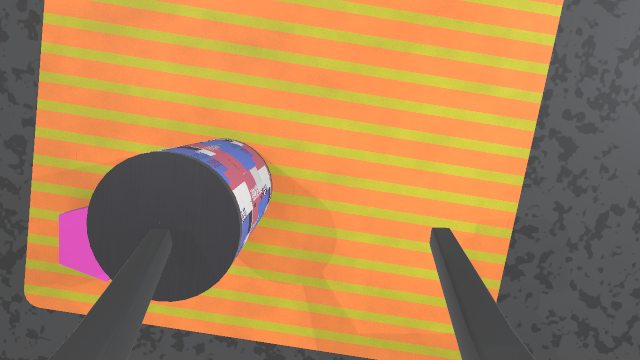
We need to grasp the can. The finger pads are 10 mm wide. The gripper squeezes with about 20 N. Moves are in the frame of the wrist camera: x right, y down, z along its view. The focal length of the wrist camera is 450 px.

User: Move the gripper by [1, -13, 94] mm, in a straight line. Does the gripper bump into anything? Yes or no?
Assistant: Yes

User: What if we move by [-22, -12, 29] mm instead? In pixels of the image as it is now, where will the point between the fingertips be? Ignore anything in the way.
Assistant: [256, 203]

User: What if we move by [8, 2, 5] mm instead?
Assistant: [321, 238]
